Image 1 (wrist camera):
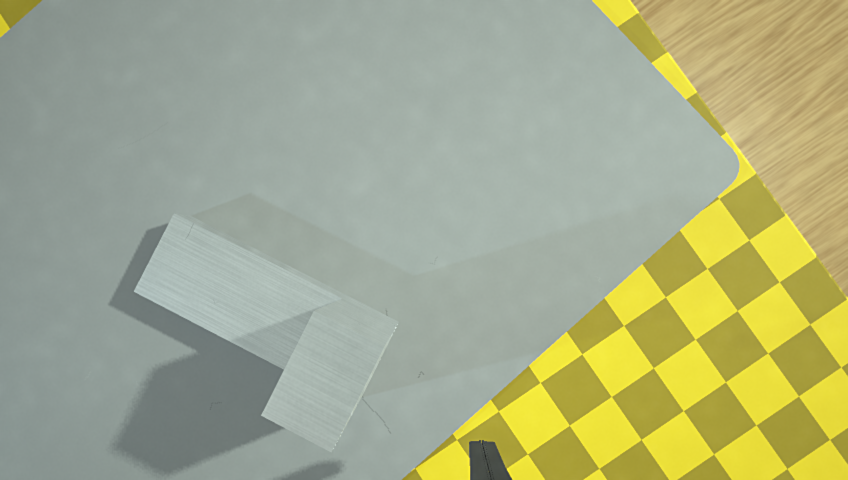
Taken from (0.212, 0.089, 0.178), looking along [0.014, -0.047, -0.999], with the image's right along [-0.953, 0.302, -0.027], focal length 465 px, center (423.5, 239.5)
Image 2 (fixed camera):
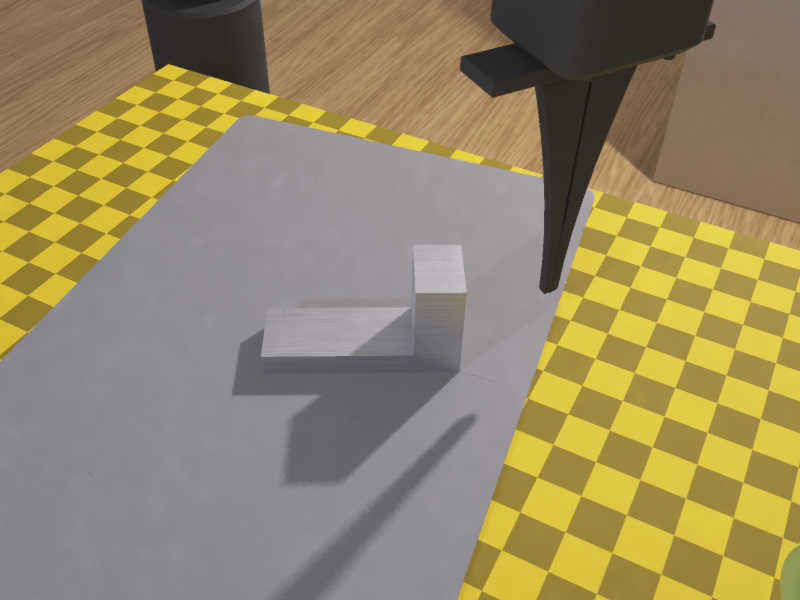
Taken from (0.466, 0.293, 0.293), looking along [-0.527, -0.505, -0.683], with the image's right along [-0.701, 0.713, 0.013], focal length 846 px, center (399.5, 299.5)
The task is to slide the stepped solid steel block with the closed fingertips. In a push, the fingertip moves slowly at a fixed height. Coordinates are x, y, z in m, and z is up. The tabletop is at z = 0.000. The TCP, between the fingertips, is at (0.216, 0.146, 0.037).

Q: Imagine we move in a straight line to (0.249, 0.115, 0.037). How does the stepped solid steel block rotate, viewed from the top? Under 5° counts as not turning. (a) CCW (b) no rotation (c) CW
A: b

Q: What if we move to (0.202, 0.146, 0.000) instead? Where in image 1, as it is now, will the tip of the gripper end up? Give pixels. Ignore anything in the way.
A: (508, 396)

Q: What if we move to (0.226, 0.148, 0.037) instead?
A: (450, 463)

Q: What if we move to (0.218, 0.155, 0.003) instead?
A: (475, 437)
